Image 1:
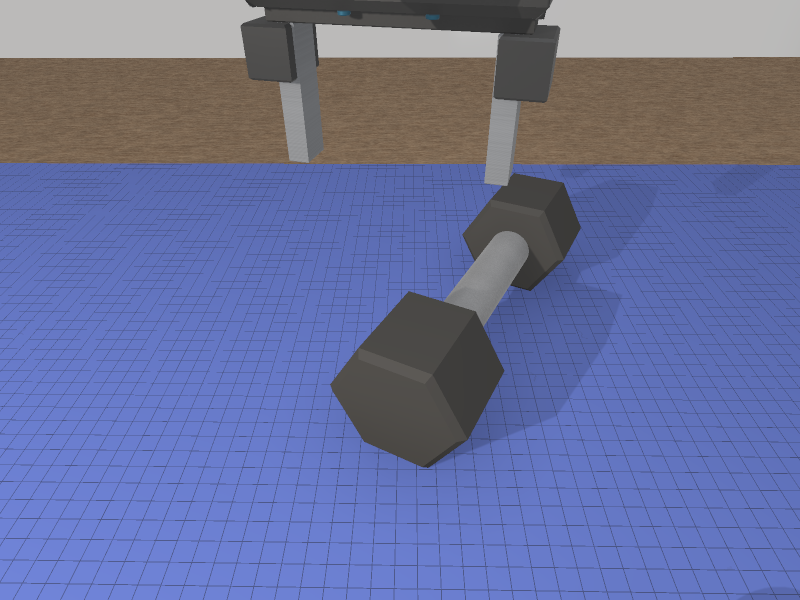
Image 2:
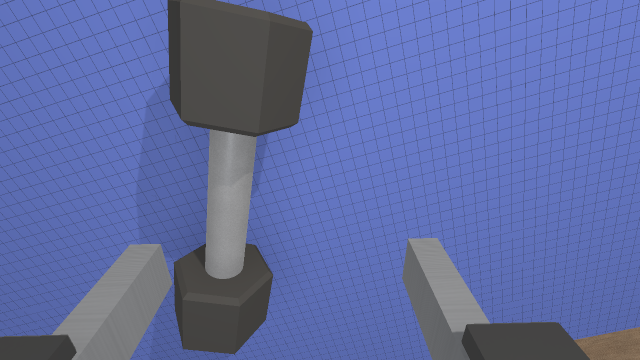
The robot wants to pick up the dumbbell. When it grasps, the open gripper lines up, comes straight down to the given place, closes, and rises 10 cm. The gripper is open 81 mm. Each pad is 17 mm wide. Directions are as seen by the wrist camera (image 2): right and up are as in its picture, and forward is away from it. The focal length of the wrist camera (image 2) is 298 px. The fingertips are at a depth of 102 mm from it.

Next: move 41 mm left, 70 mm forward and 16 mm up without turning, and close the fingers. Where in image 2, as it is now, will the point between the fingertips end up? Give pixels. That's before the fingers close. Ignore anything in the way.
[229, 199]

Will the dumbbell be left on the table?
Yes

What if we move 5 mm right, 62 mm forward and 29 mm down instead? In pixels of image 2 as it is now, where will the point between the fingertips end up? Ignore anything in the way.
[308, 283]

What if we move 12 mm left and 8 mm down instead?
[251, 283]
